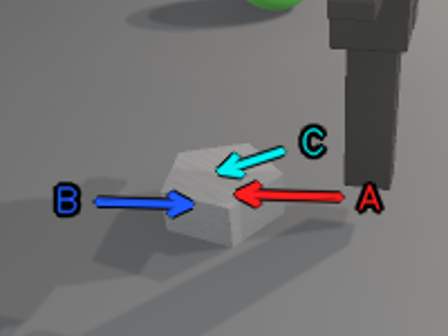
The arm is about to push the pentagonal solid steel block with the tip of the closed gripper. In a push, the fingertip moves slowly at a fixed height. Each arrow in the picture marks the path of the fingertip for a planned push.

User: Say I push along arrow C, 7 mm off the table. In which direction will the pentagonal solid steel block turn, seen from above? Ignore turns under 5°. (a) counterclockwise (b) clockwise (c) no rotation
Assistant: a
